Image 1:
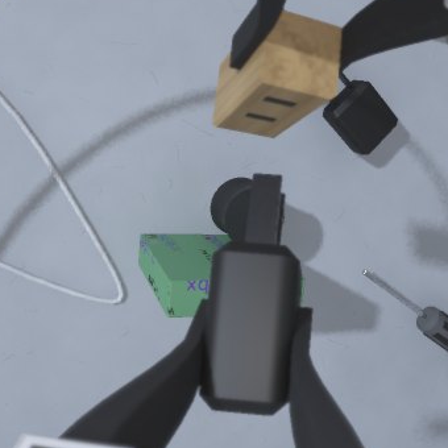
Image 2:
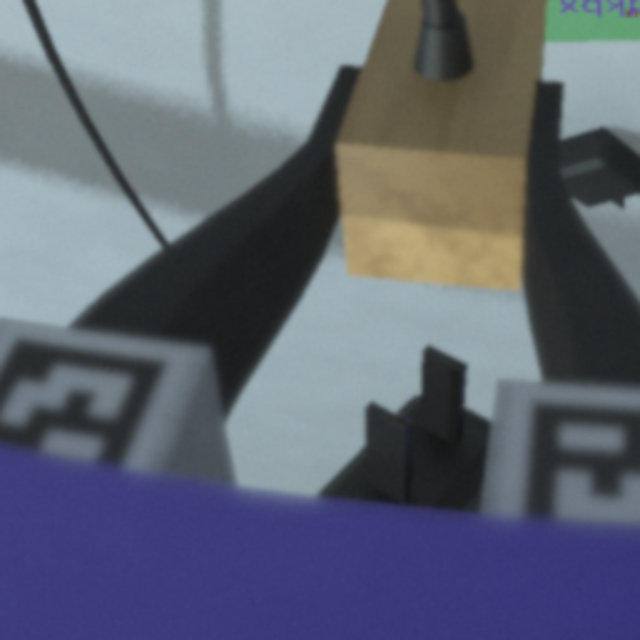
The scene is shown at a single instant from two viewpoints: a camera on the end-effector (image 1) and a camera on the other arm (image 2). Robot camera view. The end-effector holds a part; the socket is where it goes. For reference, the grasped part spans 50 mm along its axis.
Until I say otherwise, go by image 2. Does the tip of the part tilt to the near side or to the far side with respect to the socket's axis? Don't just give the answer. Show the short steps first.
Tip at (417, 383)
20 mm back along its center line: (415, 477)
If it were straight, that would be at (422, 473)
The difference has a component of 4.6 px to the near side
At about 5.69 px/mm, that's 4.6 / 5.69 = 0.8 mm
Its tail end leans asin(0.8 / 20) = 2° that way, so its tip points to the far side
Answer: far side

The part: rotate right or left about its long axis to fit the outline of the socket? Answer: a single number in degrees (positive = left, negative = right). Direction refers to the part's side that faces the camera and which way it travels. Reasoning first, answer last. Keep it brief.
Across its tip, its midline runs from (397, 372) to (437, 394)
Matched to the socket, that would run from (393, 380) to (441, 386)
So it's rolled about 27° left
Answer: -27

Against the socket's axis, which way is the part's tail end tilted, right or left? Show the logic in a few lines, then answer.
Tip at (417, 383)
20 mm back along its center line: (415, 477)
If it were straight, that would be at (422, 473)
The difference has a component of 7.7 px left
At about 7.12 px/mm, that's 7.7 / 7.12 = 1.1 mm
Its tail end leans asin(1.1 / 20) = 3° that way, so its tip points right
Answer: left

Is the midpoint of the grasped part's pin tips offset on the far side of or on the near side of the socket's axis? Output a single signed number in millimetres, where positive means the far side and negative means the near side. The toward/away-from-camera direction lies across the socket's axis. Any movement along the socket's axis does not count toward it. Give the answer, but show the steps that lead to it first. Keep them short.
Image 2: tip at (417, 383), socket at (444, 198)
Image 1: tip at (270, 183), socket at (269, 110)
Let g be the gap along the axis, d the offset away from image 2's camera, and s the offset to the right in image 2
s ≈ -4.1 mm
In image 2 it looks 23.8 mm out along the axis: 0.76 g - 0.65 d - 0.01 s = 23.8
In image 1 it looks 16.5 mm out along the axis: 0.93 g + 0.32 d + 0.18 s = 16.5
Solving: g = 22.2 mm, d = -10.6 mm
Answer: -10.6
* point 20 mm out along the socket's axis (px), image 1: (262, 186)
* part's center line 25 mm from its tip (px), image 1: (258, 294)
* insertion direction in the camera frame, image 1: [0.06, -1.00, 0.04]
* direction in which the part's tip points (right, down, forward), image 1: [0.08, -0.99, 0.11]
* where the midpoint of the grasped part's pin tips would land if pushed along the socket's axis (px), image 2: (411, 259)
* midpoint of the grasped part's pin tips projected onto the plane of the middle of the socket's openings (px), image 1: (278, 93)

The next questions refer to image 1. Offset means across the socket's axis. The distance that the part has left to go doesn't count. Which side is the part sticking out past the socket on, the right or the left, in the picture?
right

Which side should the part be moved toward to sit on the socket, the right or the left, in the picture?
left

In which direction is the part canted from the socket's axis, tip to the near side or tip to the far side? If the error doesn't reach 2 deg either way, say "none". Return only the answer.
far side

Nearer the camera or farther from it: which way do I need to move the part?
Farther from it.

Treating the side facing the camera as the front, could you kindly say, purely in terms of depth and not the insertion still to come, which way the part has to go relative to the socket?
Toward the back
